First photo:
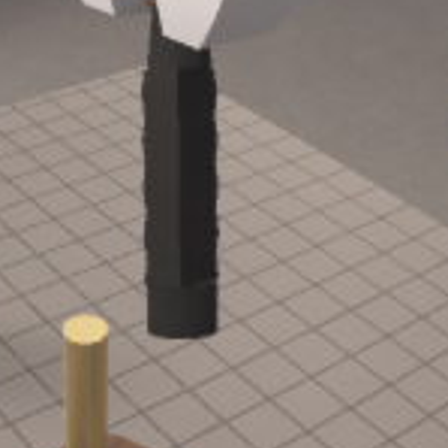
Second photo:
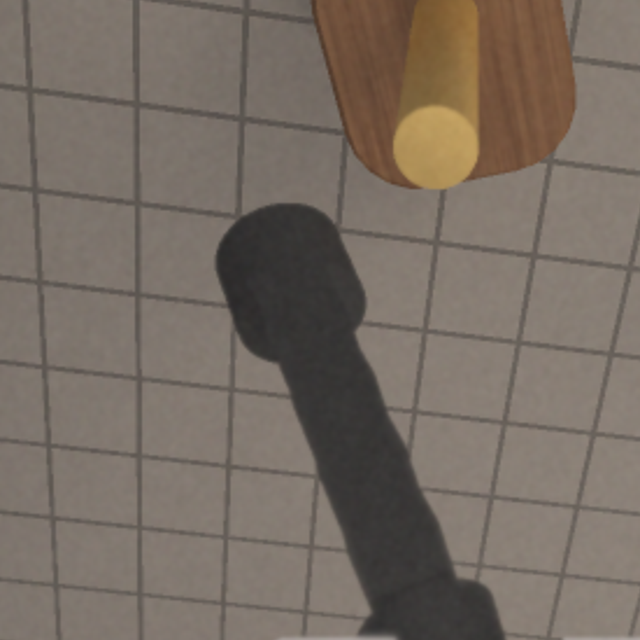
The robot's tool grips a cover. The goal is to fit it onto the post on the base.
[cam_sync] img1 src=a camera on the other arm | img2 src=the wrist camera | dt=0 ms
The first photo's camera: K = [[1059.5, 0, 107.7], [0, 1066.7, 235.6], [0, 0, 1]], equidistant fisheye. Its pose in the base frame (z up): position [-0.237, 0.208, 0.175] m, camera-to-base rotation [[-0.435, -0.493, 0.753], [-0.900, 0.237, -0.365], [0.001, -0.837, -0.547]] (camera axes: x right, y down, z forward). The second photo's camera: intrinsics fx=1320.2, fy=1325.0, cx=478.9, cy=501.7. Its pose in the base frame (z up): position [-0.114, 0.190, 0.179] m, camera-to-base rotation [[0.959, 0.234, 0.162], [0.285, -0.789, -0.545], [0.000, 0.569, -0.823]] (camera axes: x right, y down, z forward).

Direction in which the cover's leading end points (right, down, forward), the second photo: [-0.34, -0.74, 0.57]
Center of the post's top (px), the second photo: (435, 148)
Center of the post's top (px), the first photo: (85, 329)
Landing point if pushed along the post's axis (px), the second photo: (282, 238)
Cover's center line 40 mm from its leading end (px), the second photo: (413, 591)
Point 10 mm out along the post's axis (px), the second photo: (432, 189)
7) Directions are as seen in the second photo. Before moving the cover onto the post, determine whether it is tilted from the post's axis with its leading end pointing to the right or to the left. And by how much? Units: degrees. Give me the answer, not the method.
Left, 24 deg
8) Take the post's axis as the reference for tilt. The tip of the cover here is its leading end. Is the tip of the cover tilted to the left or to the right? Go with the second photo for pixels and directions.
The tip is tilted to the left.
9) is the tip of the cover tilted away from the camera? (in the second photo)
no
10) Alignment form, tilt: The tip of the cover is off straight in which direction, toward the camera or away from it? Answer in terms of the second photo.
The tip is off straight by 12° toward the camera.
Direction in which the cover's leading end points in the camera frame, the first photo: [0.02, 0.99, 0.12]
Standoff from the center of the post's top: 3.3 mm
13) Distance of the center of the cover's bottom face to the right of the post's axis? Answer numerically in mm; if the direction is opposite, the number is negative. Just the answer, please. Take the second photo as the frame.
-12.2
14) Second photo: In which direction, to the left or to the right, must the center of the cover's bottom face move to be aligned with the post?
Right
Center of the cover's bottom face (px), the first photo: (182, 332)
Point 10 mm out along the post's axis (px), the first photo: (84, 281)
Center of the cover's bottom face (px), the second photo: (277, 253)
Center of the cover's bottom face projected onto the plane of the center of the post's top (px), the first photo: (181, 347)
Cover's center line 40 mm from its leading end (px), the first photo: (179, 88)
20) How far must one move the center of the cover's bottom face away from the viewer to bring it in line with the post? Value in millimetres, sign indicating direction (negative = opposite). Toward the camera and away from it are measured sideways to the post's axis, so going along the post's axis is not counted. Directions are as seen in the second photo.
-12.0
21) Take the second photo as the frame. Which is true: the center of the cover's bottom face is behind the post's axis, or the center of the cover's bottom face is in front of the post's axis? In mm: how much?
Behind, 12.0 mm
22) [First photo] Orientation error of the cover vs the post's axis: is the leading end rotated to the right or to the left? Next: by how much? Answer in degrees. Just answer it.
Right, 2 deg
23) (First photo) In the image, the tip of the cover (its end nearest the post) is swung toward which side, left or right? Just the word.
right
